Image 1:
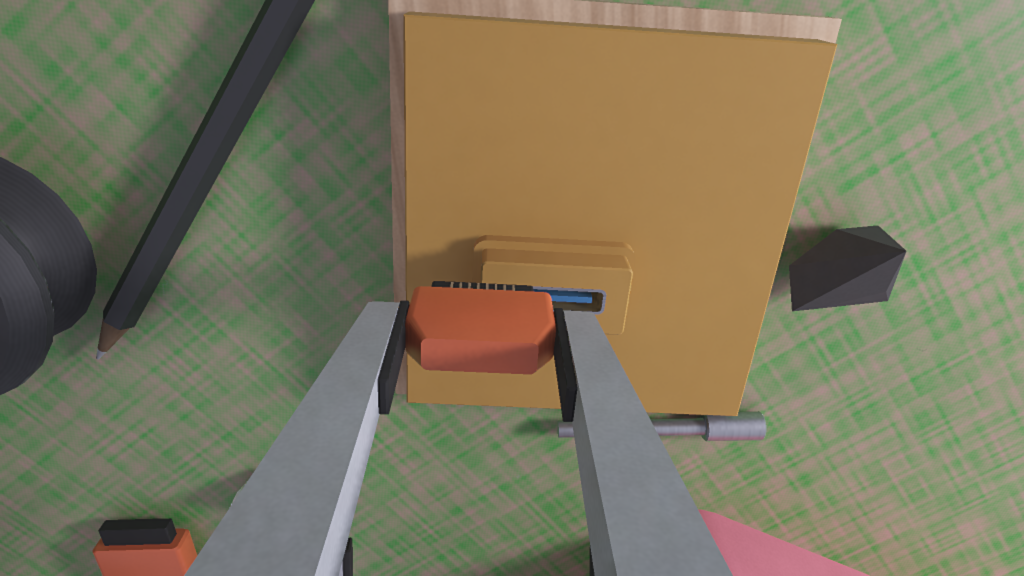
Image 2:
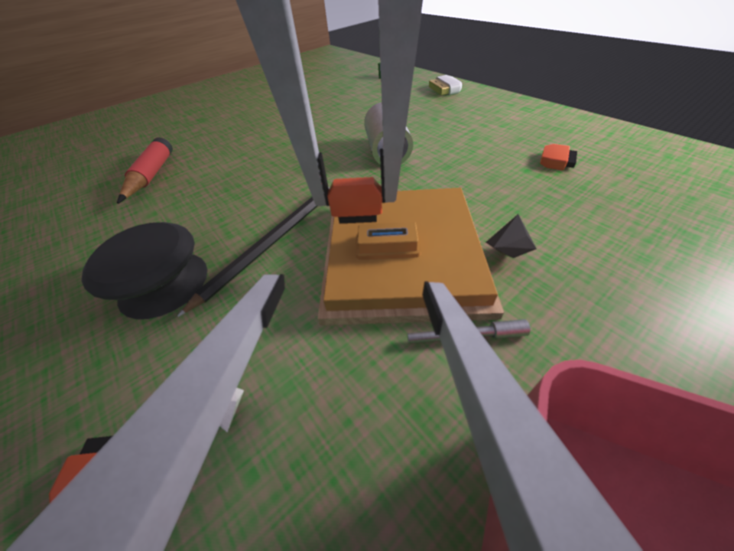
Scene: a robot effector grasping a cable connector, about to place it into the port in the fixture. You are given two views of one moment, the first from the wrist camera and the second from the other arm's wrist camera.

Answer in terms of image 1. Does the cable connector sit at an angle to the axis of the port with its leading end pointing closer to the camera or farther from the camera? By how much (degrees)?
0.0°
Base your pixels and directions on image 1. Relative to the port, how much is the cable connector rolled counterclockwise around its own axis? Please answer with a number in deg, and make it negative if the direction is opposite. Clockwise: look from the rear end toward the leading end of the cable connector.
0.0
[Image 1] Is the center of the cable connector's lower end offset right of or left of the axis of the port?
left
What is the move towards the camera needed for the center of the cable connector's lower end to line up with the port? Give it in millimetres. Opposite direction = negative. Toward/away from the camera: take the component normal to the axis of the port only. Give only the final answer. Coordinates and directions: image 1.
-6.2
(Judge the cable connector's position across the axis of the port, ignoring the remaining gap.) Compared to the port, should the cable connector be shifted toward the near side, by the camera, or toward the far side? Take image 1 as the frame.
Toward the far side, 6.2 mm.
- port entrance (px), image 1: (554, 299)
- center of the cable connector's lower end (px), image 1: (482, 292)
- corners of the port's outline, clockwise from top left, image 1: (507, 287), (603, 292), (601, 312), (505, 307)
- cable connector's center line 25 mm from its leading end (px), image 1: (479, 354)
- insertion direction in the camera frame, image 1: [-0.02, -0.45, 0.89]
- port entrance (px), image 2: (387, 232)
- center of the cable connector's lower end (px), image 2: (358, 220)
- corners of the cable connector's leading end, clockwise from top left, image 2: (339, 219), (376, 217), (377, 222), (339, 224)
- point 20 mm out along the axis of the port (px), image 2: (386, 203)
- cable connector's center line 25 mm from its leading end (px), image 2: (353, 182)
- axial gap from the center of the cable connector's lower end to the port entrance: 6.1 mm
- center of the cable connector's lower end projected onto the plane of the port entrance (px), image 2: (359, 228)
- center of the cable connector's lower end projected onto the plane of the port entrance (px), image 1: (483, 280)
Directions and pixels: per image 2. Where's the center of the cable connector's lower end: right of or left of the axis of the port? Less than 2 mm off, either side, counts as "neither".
left
